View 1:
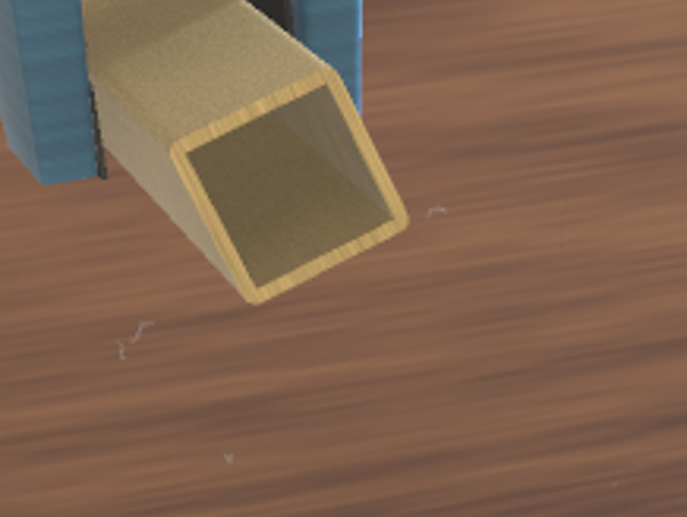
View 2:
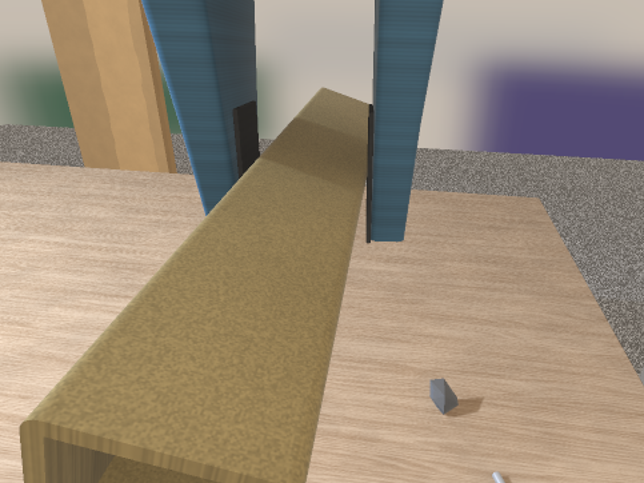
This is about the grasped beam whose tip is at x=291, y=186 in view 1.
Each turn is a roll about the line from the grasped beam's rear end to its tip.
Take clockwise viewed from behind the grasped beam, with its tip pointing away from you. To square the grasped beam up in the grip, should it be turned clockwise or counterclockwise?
Counterclockwise

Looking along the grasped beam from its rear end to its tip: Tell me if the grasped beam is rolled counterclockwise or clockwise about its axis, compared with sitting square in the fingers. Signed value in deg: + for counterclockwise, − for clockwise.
-17

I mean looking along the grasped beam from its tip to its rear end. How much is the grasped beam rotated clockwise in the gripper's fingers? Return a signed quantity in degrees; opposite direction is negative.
-17

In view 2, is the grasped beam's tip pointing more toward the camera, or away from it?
Away
